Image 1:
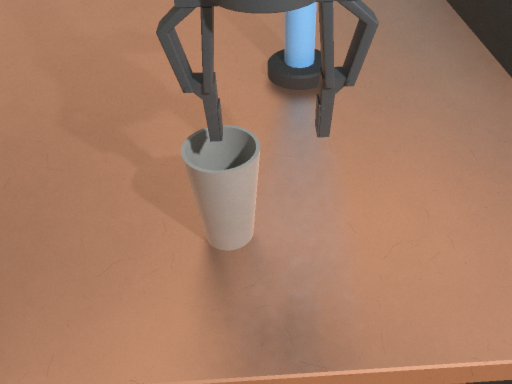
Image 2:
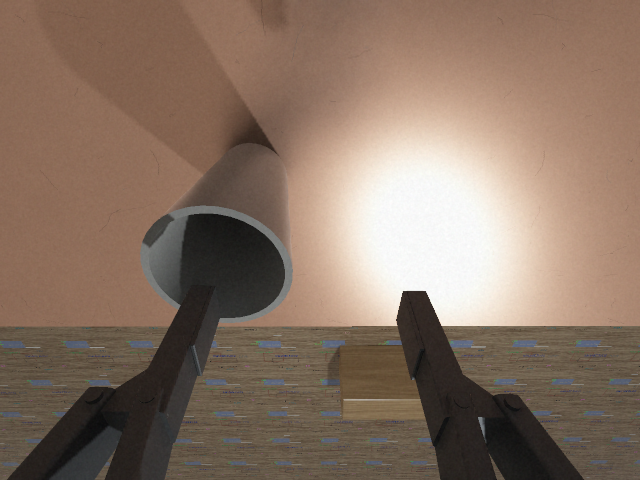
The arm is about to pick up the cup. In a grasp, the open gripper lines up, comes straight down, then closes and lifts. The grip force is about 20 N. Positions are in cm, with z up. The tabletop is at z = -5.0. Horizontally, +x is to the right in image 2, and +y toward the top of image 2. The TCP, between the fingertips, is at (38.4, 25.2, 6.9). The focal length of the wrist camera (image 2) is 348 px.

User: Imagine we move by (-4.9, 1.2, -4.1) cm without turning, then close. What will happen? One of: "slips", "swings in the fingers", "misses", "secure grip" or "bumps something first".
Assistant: bumps something first

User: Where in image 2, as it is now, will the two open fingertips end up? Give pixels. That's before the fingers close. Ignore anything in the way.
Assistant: (133, 225) and (287, 229)

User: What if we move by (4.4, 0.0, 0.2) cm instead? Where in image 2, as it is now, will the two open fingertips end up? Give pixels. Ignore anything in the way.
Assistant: (322, 304) and (503, 308)

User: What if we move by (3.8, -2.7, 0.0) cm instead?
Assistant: (311, 343) and (473, 347)

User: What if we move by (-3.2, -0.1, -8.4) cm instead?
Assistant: (198, 206) and (321, 209)

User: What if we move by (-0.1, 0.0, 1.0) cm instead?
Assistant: (209, 318) and (400, 322)

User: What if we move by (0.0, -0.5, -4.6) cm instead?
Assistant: (240, 247) and (381, 251)

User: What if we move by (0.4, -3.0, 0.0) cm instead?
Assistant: (237, 348) and (399, 351)

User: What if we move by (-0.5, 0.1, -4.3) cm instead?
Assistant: (228, 240) and (374, 244)
